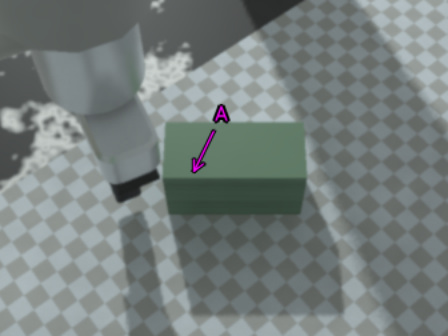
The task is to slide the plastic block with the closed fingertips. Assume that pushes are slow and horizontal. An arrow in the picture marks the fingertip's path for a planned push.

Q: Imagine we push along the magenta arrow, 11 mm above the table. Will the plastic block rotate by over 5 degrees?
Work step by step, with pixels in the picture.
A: The push goes from (213, 131) to (194, 171).
In the picture, it goes mostly down.
The center of mass is at (234, 169). Projected to the push's height, it's at (234, 179).
The push's line passes left of the center of mass.
Pushing down, left of the center of mass, turns it counterclockwise.
Answer: Yes.
